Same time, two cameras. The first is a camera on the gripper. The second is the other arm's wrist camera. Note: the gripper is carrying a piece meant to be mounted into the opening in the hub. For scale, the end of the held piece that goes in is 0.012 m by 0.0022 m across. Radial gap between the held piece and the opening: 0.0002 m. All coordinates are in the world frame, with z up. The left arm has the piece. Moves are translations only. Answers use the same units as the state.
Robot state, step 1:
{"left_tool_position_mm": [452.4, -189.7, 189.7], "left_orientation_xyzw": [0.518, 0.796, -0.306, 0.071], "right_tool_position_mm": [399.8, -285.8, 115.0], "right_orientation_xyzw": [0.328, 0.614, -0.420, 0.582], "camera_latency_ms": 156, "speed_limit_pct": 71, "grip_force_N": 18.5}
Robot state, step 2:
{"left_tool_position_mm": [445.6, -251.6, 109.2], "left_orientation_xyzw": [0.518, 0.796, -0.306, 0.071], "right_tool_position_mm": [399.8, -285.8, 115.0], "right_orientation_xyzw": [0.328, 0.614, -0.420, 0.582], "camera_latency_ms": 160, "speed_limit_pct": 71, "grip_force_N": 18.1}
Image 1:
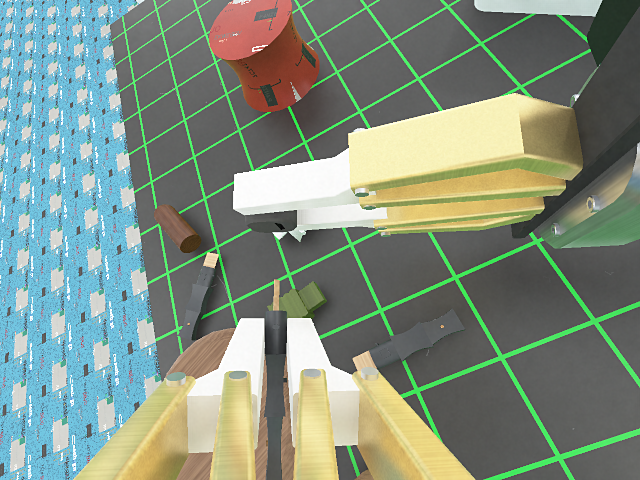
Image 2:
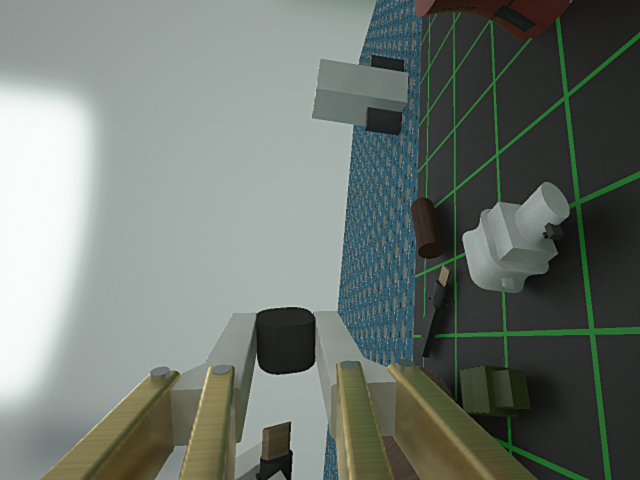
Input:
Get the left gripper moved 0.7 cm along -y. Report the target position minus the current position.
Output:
[0.0, -7.0, 0.0]
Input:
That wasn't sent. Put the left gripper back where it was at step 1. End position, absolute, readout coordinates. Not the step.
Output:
[452.4, -189.7, 189.7]
